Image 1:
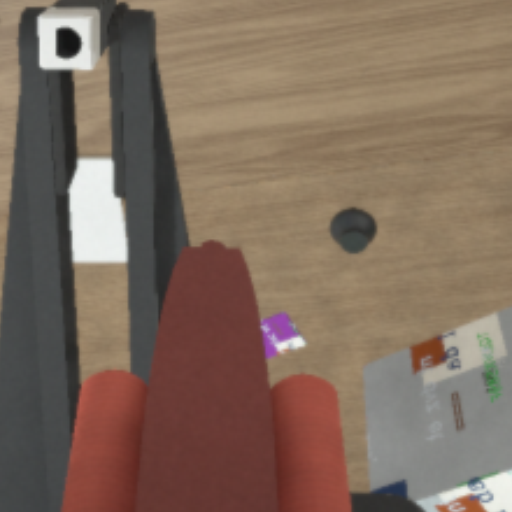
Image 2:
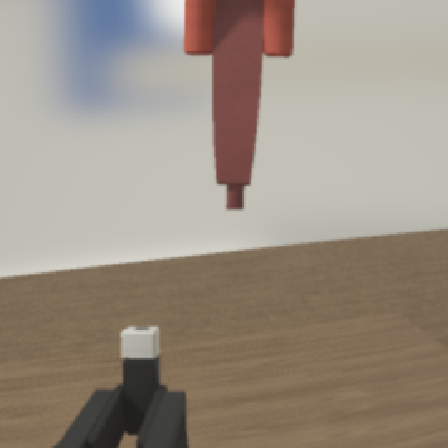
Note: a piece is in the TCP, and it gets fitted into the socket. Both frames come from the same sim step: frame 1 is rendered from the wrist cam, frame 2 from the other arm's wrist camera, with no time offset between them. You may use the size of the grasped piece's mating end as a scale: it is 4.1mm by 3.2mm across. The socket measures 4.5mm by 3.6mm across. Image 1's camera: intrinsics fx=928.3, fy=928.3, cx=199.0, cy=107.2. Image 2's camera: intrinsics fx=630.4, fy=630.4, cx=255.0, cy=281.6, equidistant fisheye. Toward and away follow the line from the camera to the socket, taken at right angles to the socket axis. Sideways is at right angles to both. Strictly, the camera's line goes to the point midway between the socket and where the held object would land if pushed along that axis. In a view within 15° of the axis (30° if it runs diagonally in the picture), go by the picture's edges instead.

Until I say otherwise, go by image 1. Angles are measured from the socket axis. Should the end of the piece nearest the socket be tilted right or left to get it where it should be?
right
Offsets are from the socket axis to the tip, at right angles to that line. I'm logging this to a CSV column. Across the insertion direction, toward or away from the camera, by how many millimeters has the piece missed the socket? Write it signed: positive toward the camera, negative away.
-9.9
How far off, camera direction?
9.9 mm too far from the camera.
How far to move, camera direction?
9.9 mm toward the camera.
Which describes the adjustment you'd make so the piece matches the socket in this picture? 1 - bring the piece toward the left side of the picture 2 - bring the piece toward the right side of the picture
1
